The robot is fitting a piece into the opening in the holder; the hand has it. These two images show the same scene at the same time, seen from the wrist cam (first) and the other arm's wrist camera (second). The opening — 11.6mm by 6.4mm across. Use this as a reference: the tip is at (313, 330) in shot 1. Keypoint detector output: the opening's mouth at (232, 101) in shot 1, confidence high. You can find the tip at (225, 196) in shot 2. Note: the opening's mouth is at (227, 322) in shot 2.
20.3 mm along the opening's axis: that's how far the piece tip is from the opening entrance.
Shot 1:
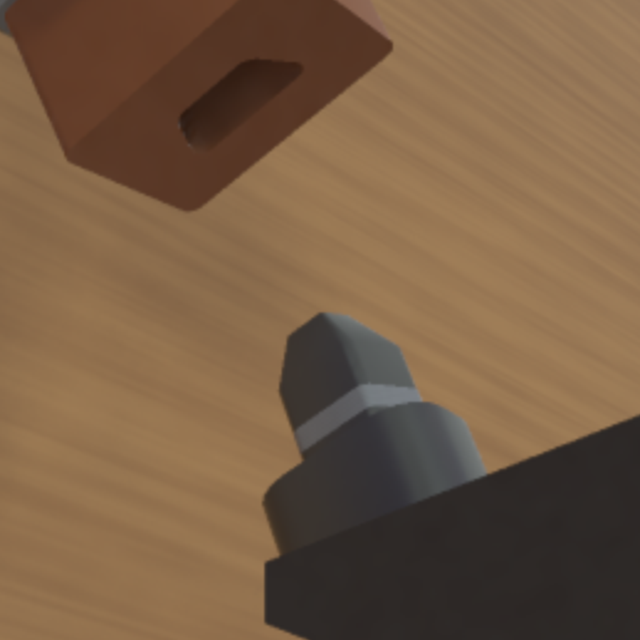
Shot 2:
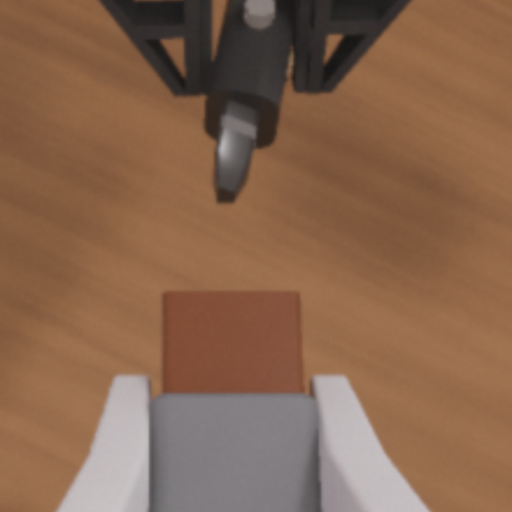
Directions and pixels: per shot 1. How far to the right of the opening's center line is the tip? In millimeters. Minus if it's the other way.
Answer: -2
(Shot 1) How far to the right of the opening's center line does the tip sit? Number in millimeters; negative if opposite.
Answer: -2
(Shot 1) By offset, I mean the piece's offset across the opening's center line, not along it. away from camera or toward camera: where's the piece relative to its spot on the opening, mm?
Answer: away from camera, 1 mm
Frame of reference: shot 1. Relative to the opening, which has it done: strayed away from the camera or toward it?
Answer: away
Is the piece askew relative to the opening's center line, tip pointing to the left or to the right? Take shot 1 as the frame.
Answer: right
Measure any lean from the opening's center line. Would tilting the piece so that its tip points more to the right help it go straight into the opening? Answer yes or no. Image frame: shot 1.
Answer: no
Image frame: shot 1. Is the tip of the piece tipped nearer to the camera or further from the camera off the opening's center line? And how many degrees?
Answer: further, 10.2°
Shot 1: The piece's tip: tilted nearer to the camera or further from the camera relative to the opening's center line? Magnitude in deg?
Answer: further, 10.2°
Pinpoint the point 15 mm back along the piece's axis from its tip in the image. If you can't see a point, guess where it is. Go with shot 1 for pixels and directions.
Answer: (374, 492)
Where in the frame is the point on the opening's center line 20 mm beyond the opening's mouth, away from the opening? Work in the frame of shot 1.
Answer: (333, 311)
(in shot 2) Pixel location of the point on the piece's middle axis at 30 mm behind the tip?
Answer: (259, 25)
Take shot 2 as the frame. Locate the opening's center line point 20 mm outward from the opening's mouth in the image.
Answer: (225, 192)
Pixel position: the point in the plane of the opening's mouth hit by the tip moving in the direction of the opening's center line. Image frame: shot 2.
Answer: (228, 327)
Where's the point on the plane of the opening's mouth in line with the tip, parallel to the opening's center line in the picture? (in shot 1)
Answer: (212, 117)
